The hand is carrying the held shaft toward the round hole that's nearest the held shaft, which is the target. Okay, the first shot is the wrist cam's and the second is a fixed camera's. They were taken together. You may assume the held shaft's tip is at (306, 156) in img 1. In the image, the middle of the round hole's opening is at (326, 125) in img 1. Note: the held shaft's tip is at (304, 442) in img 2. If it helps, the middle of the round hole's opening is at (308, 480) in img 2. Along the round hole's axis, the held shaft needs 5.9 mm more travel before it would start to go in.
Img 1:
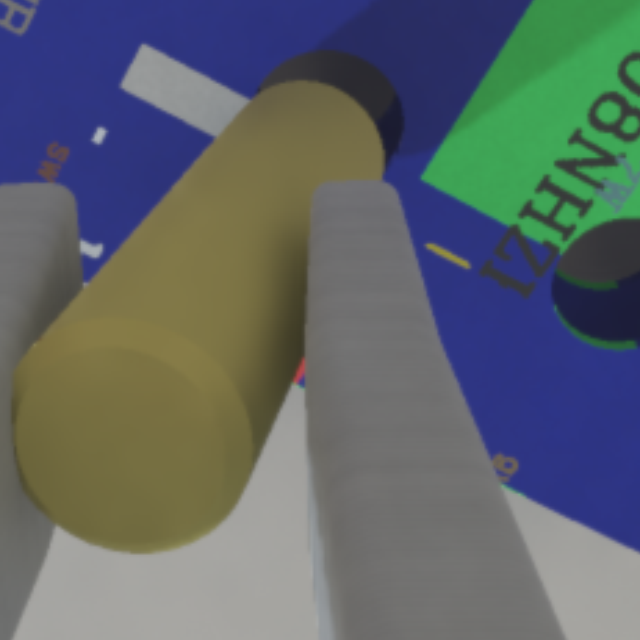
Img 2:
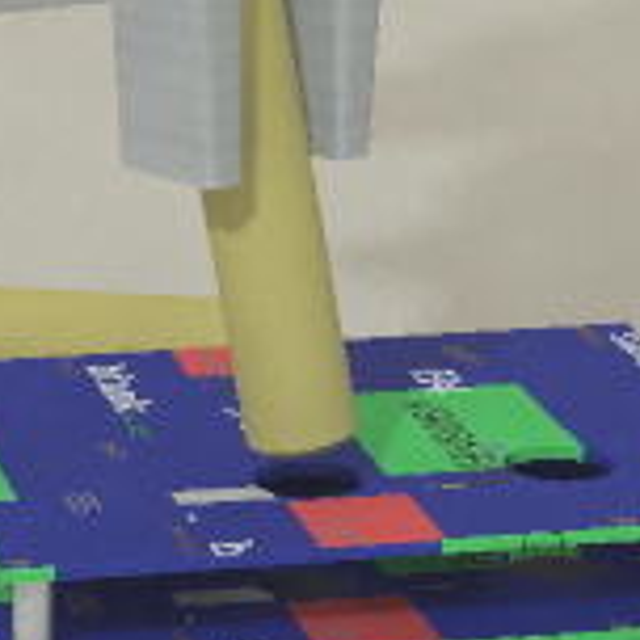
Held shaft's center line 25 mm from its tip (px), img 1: (257, 233)
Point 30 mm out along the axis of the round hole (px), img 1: (321, 255)
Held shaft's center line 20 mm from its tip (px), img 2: (278, 302)
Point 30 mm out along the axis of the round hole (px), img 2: (312, 266)
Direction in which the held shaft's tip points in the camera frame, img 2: [0.19, 0.93, 0.33]
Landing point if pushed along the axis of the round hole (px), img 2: (303, 484)
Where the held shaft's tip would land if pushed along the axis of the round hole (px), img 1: (308, 134)

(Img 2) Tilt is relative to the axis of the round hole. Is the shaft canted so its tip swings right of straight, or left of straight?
Right

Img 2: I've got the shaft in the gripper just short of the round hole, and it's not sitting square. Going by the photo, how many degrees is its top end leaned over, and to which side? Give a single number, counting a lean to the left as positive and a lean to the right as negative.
11°

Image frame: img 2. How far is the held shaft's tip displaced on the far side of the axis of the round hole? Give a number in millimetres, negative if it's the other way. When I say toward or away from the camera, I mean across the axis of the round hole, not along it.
-2

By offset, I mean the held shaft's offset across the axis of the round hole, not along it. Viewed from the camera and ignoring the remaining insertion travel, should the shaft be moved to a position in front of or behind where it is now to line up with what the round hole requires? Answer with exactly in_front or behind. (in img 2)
behind

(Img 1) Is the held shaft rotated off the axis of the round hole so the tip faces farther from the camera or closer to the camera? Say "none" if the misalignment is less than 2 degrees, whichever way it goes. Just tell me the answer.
Farther

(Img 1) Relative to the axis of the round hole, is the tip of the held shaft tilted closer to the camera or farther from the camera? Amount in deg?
7 degrees farther
